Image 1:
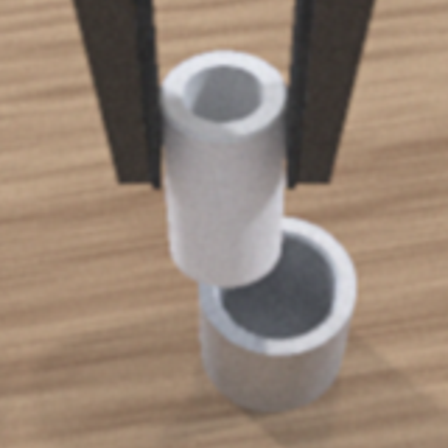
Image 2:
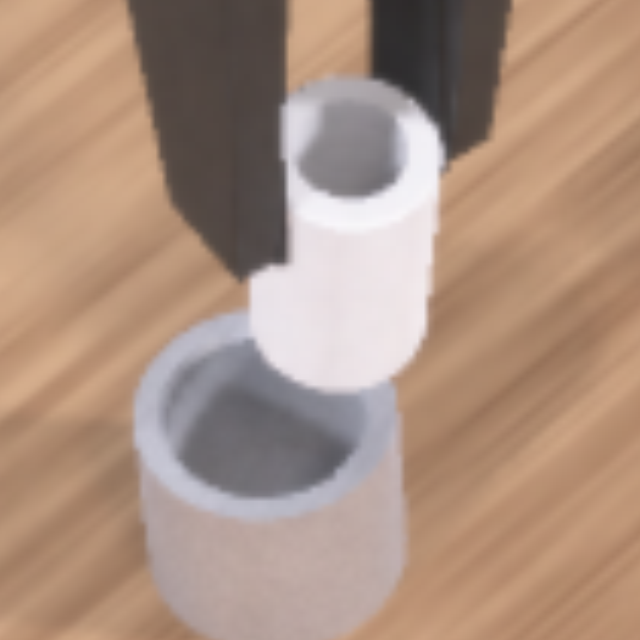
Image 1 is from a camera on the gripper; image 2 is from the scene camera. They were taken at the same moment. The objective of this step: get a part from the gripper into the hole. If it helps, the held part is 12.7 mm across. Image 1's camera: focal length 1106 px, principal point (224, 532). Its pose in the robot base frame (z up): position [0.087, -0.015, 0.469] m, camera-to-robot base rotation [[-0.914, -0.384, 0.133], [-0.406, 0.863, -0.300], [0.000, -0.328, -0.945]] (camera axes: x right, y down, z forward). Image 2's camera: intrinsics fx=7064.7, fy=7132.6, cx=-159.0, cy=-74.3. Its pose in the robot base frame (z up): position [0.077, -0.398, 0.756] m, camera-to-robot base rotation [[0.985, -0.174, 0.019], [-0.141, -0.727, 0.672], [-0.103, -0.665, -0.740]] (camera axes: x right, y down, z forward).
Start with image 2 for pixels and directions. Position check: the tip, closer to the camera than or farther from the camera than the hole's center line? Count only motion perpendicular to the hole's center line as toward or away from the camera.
Farther

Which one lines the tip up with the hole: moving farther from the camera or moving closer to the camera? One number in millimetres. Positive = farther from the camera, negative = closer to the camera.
-2.5

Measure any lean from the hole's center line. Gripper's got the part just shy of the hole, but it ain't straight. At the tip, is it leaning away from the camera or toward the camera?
Away

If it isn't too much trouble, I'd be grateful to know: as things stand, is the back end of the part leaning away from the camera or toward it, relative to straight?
Toward

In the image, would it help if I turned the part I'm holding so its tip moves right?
Yes

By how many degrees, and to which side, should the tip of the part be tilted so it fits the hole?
5° to the right
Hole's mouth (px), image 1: (277, 284)
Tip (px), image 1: (225, 244)
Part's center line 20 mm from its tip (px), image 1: (223, 104)
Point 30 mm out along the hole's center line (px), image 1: (291, 115)
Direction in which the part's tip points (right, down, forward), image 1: [0.01, 0.46, 0.89]
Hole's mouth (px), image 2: (264, 412)
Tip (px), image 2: (337, 314)
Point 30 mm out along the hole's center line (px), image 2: (238, 143)
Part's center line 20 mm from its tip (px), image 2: (349, 160)
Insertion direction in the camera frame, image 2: [0.10, 0.66, 0.74]
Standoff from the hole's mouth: 7.3 mm
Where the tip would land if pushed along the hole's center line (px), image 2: (342, 378)
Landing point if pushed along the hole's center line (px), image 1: (225, 278)
